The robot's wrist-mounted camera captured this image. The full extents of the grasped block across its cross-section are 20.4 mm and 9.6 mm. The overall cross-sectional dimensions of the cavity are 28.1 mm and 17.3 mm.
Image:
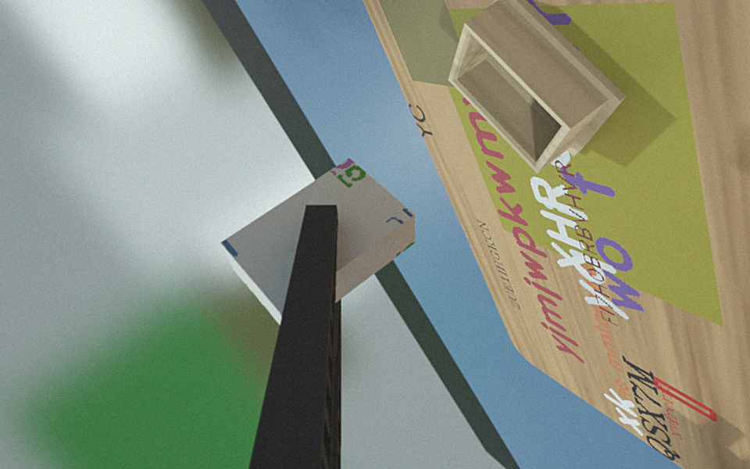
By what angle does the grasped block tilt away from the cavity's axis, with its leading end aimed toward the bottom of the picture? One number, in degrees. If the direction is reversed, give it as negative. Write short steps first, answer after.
Leading end at (382, 199)
30 mm back along its center line: (263, 283)
If it were straight, that would be at (263, 286)
The difference has a component of 3.1 px toward the top of the picture
At about 5.17 px/mm, that's 3.1 / 5.17 = 0.6 mm
Its tail end leans asin(0.6 / 30) = 1° that way, so its leading end points toward the bottom of the picture
Answer: 1
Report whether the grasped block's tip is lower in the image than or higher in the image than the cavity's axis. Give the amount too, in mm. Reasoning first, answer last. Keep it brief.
Leading end at (382, 199), cavity at (502, 101)
Gap along the axis ≈ 36.3 mm
Pushed straight in, it lands at (508, 107)
Its miss has a component of 7.5 px toward the bottom of the picture
Scale that way ≈ 4.48 px/mm
Offset = 7.5 / 4.48 = 1.7 mm
Answer: Lower, 1.7 mm
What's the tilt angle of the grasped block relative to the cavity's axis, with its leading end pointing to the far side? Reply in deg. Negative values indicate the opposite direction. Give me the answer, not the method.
6
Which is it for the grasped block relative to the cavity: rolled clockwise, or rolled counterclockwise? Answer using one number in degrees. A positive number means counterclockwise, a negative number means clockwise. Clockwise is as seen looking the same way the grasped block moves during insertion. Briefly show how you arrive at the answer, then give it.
Across its leading end, its midline runs from (351, 172) to (415, 228)
Matched to the cavity, that would run from (351, 164) to (414, 236)
So it's rolled about 17° counterclockwise
Answer: 17
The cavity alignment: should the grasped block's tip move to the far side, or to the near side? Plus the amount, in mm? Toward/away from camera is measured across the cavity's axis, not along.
Far side, 0.6 mm
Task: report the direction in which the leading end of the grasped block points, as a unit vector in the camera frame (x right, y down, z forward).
[0.76, -0.55, 0.33]
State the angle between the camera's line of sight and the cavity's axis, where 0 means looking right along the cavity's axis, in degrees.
59°
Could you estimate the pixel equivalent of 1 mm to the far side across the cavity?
2.4
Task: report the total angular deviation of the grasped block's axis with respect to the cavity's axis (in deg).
6°
